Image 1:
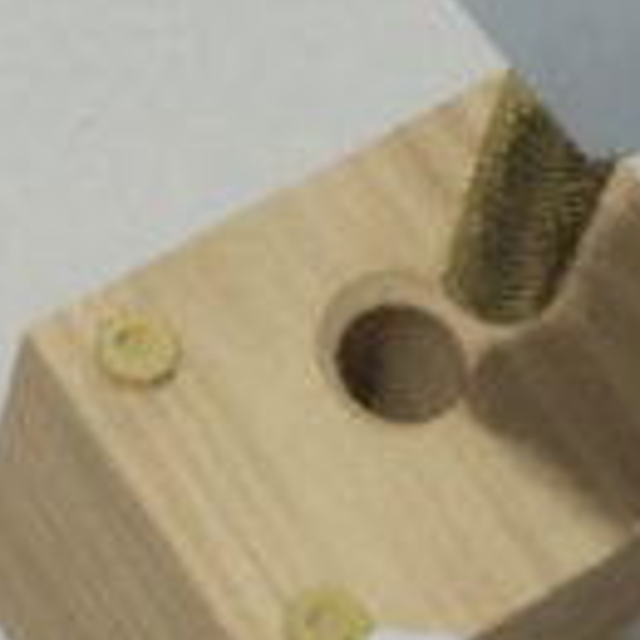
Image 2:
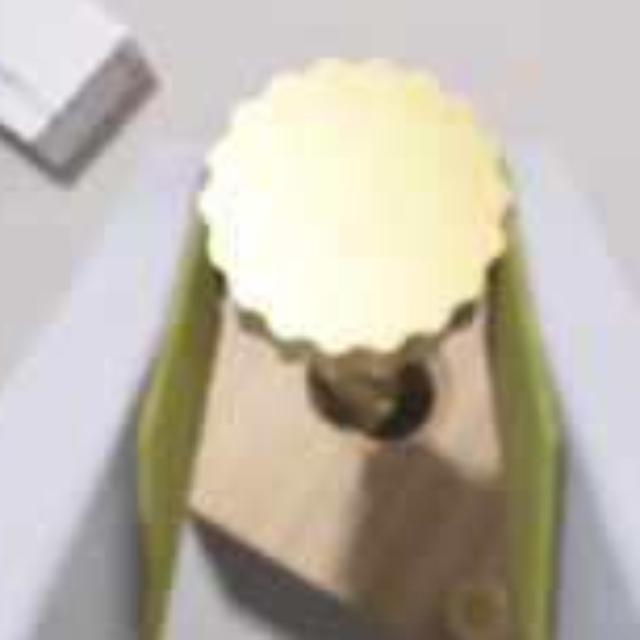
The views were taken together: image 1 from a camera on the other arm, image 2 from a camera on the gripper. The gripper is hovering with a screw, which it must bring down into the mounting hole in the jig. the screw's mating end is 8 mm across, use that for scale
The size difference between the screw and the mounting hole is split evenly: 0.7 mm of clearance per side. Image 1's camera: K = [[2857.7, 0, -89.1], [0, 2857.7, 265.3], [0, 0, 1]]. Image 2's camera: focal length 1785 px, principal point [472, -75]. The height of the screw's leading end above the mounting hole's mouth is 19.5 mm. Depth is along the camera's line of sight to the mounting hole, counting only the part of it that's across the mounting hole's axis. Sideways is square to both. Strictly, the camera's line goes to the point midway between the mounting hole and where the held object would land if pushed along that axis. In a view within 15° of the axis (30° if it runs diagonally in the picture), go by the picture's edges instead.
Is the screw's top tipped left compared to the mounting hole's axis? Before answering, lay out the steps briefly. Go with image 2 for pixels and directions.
Lower end at [351, 388]
50 mm back along its center line: [356, 216]
If it were straight, that would be at [298, 281]
The difference has a component of 55.9 px right
At about 15.74 px/mm, that's 55.9 / 15.74 = 3.6 mm
Its top leans asin(3.6 / 50) = 4° that way, so its lower end points left
Answer: no
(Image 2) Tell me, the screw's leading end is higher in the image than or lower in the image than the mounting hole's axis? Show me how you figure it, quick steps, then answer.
Lower end at [351, 388], mounting hole at [388, 392]
Gap along the axis ≈ 19.5 mm
Pushed straight in, it lands at [364, 415]
Its miss has a component of 23.0 px down in the image
Scale that way ≈ 10.29 px/mm
Offset = 23.0 / 10.29 = 2.2 mm
Answer: lower
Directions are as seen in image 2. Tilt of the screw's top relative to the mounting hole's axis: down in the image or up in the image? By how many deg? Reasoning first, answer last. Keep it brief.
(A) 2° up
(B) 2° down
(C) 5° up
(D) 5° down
Lower end at [351, 388]
50 mm back along its center line: [356, 216]
If it were straight, that would be at [298, 281]
The difference has a component of 65.9 px up in the image
At about 15.57 px/mm, that's 65.9 / 15.57 = 4.2 mm
Its top leans asin(4.2 / 50) = 5° that way, so its lower end points down in the image
Answer: C
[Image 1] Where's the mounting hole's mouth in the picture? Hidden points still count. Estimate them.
[408, 353]
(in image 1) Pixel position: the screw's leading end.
[497, 276]
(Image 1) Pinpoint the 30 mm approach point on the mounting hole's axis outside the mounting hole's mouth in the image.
[525, 154]
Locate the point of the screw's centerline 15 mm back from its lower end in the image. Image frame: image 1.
[552, 143]
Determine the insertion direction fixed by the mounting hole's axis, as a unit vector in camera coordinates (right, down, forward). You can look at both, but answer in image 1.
[-0.08, 0.42, 0.90]
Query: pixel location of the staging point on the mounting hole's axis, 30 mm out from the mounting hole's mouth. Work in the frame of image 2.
[371, 344]
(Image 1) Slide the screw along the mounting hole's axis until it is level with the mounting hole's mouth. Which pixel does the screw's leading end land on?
[423, 395]
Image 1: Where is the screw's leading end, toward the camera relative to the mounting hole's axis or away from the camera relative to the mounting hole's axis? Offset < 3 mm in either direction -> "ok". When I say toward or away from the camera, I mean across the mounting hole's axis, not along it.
ok
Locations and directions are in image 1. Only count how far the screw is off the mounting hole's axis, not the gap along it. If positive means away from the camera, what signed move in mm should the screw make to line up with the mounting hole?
+2.2 mm
